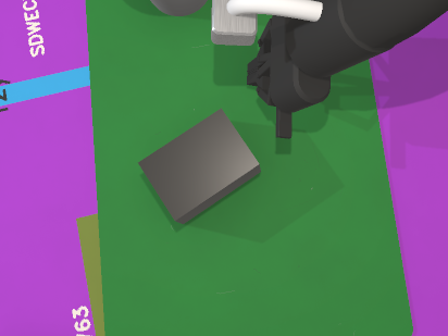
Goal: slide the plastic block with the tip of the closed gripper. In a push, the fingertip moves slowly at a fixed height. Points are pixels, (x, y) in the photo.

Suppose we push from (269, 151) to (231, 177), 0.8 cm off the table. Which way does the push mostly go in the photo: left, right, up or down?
left

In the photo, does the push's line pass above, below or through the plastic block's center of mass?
Below it

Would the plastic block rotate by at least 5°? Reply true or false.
true
